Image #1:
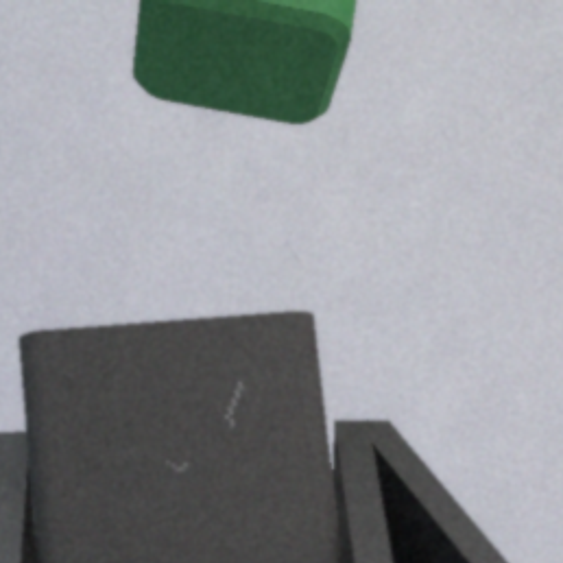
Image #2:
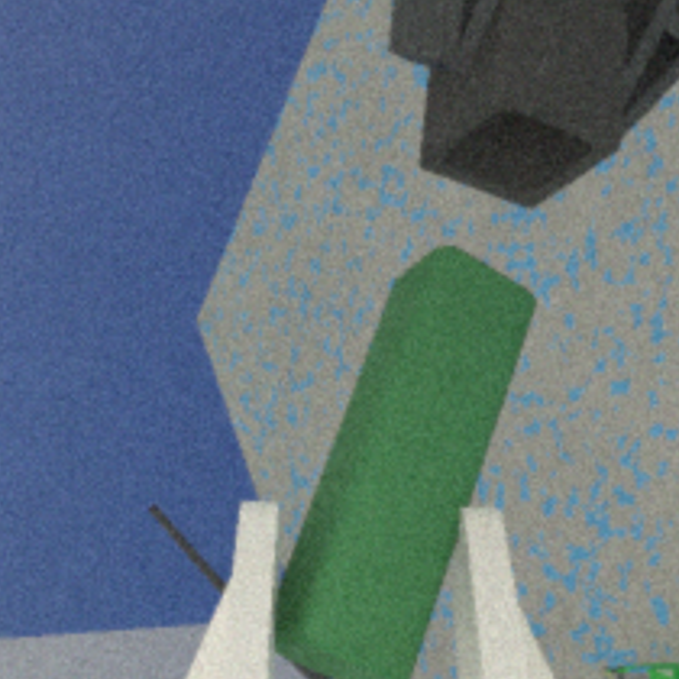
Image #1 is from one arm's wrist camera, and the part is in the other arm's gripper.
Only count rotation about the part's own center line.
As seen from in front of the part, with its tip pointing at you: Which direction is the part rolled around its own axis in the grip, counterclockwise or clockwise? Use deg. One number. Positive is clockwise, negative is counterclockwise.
-23.9

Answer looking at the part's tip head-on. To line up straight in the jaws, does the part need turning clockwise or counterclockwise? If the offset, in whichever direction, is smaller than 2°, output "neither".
Clockwise

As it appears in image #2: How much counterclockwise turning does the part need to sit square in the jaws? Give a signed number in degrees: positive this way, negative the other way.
23.9

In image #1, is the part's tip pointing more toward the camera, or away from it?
Toward
